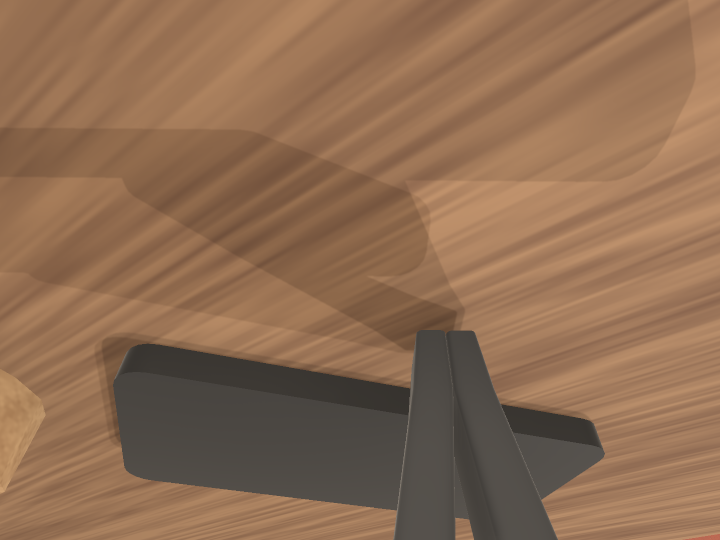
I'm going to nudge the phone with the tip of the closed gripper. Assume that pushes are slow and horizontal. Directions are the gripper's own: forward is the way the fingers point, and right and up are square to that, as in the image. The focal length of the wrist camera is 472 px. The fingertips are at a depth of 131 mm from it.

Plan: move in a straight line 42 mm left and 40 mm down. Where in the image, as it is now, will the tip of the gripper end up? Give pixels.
[304, 421]

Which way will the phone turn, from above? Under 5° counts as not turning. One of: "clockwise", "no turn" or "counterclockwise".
counterclockwise

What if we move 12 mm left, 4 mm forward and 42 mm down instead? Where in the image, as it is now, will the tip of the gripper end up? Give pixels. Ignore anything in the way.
[390, 415]

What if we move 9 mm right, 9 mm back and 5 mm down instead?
[477, 392]
